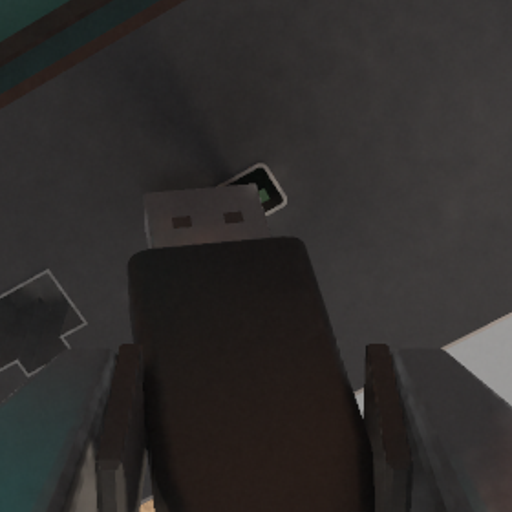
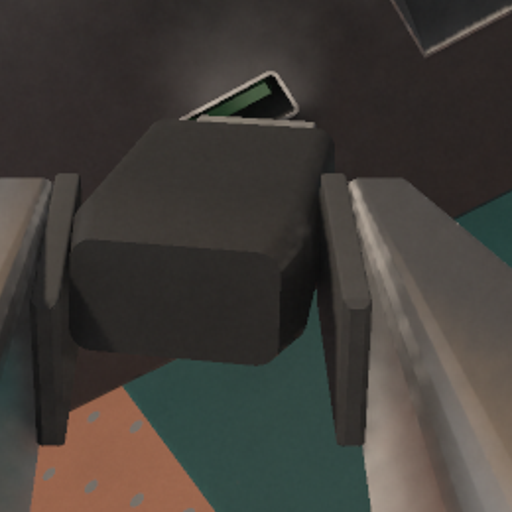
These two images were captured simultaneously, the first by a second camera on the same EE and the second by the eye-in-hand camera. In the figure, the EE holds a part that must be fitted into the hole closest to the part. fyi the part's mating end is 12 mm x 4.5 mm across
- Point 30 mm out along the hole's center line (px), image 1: x=216, y=353

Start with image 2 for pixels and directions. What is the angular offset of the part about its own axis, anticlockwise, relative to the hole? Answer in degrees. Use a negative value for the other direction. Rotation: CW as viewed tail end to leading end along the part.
-30.8

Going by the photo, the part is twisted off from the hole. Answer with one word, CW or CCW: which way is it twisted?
CW
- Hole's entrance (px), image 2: x=232, y=119
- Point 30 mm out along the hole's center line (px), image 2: x=240, y=292
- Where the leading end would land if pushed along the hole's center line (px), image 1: x=200, y=198

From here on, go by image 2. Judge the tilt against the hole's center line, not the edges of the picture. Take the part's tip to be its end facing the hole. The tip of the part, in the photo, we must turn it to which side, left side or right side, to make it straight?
left

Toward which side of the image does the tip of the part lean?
Right
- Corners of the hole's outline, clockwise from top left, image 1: x=163, y=219, x=262, y=165, x=285, y=201, x=187, y=254
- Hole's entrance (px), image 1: x=224, y=210
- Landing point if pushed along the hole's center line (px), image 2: x=256, y=132
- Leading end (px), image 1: x=200, y=204

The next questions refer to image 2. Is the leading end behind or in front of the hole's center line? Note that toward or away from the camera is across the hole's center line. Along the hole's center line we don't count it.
Behind

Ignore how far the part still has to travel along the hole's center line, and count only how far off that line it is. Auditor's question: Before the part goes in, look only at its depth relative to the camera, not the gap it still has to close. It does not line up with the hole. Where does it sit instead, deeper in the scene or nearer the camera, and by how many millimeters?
Deeper in the scene, 1.6 mm
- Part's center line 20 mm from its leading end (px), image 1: x=229, y=333
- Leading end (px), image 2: x=256, y=139

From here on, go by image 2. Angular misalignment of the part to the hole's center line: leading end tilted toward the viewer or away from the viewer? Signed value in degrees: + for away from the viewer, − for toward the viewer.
14.6

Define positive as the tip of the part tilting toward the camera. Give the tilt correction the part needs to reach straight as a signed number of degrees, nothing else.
14.6
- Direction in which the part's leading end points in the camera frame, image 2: [0.17, -0.09, 0.98]

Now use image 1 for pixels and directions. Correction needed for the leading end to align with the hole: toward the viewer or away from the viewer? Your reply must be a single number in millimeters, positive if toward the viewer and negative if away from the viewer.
-1.2

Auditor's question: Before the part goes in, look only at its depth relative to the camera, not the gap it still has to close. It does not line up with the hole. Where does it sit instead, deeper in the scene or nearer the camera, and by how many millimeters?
Nearer the camera, 1.2 mm
